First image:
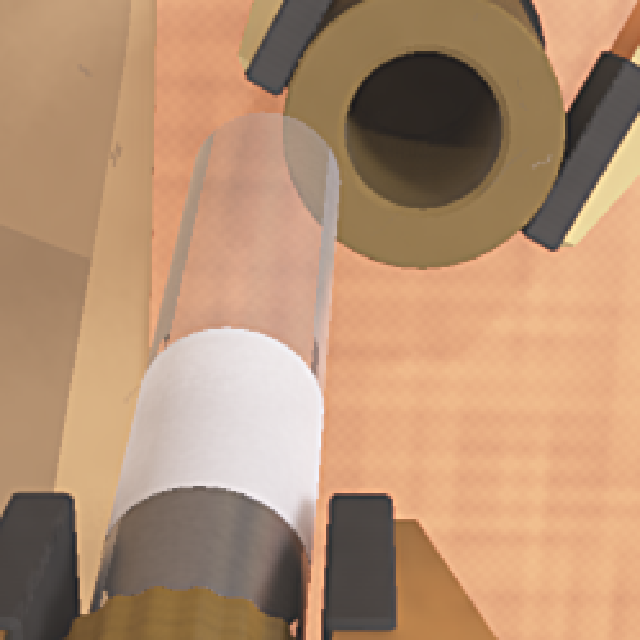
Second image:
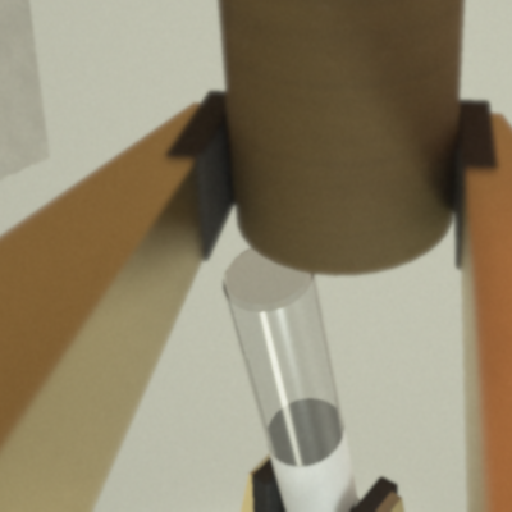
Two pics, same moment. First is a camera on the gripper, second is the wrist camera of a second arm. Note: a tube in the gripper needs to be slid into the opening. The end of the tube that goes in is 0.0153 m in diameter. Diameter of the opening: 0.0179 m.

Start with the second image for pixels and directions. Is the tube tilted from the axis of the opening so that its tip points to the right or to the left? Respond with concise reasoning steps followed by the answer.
Tip at (267, 272)
50 mm back along its center line: (308, 443)
If it were straight, that would be at (281, 481)
The difference has a component of 27.4 px to the right
At about 5.18 px/mm, that's 27.4 / 5.18 = 5.3 mm
Its tail end leans asin(5.3 / 50) = 6° that way, so its tip points to the left
Final answer: left

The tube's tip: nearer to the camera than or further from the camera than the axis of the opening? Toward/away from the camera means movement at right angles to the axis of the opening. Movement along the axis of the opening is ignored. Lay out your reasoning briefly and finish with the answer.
The second image: tip at (267, 272), opening at (346, 211)
The first image: tip at (266, 178), opening at (423, 132)
Let g be the gap along the axis, d the offset away from the second image's camera, and s the offset to the right in the second image
s ≈ -12.6 mm
In the second image it looks 9.8 mm out along the axis: 0.83 g - 0.56 d - 0.03 s = 9.8
In the first image it looks 2.4 mm out along the axis: 0.21 g + 0.67 d + 0.71 s = 2.4
Solving: g = 18.8 mm, d = 11.0 mm
Final answer: further

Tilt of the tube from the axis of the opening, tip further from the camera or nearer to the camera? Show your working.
Tip at (267, 272)
50 mm back along its center line: (308, 443)
If it were straight, that would be at (281, 481)
The difference has a component of 32.2 px further from the camera
At about 4.04 px/mm, that's 32.2 / 4.04 = 8.0 mm
Its tail end leans asin(8.0 / 50) = 9° that way, so its tip points nearer to the camera
Final answer: nearer

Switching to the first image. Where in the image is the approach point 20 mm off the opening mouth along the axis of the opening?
(428, 174)

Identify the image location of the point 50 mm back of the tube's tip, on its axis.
(227, 435)

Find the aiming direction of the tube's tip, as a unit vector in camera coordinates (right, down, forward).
[0.04, -0.56, 0.82]

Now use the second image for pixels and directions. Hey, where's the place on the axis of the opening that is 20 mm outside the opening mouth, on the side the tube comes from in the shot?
(347, 316)

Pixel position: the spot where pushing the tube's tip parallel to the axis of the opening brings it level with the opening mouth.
(261, 176)

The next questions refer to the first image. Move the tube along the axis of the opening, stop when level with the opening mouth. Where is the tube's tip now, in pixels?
(275, 139)

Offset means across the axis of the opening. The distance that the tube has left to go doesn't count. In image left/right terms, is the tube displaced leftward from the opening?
Yes

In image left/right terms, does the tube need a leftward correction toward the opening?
No

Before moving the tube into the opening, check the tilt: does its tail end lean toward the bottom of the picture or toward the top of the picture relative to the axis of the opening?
down

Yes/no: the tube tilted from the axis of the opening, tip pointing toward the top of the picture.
yes
